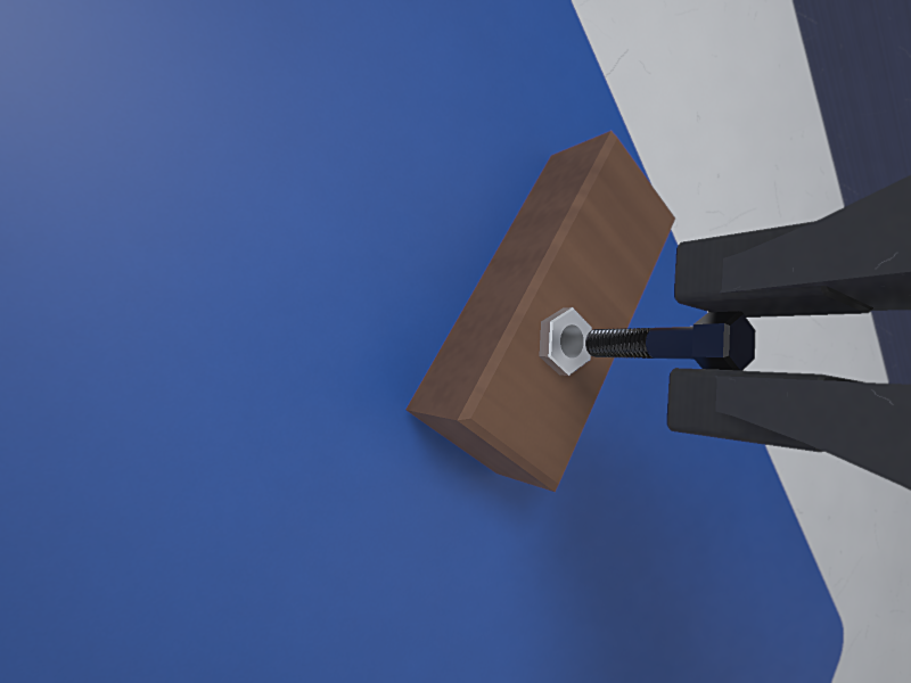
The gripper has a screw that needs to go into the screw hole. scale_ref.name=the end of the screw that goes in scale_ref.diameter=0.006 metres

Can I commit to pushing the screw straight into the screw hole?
Yes. It's lined up and straight, so slide it straight in.
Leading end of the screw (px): (594, 343)
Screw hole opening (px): (572, 341)
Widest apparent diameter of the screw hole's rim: 34 px
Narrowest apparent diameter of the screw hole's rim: 23 px
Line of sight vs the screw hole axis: 47°
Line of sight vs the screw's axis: 49°
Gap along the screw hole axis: 5.8 mm
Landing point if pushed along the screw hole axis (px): (573, 343)
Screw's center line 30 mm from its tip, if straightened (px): (738, 342)
